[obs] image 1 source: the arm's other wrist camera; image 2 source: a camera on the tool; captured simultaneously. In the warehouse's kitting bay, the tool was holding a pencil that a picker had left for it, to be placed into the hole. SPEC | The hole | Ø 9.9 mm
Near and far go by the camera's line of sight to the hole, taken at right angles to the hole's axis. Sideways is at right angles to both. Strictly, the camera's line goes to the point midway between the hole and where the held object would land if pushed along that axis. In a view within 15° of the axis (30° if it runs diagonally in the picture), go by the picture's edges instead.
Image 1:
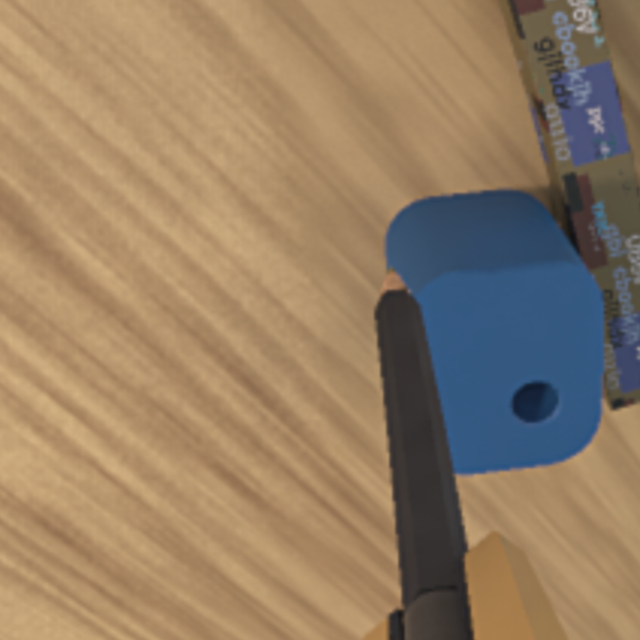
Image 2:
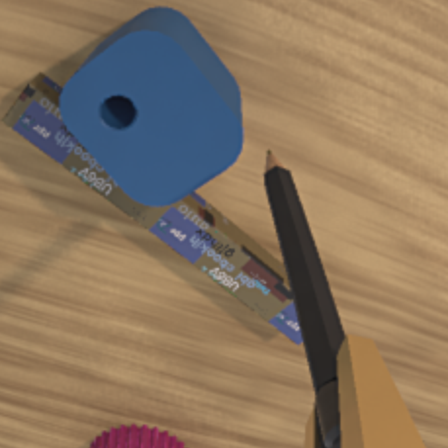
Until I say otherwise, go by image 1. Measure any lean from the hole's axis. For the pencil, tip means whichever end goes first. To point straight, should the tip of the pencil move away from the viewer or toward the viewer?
toward
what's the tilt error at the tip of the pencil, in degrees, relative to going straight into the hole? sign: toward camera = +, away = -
-3°
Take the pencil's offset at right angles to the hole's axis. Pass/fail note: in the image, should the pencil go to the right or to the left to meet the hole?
To the right
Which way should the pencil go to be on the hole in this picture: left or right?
right
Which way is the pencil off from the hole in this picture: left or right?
left
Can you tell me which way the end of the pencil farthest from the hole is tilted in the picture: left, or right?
Left
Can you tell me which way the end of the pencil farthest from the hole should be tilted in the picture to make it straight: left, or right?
Right
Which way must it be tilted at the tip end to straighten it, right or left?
left
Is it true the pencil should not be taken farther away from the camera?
No
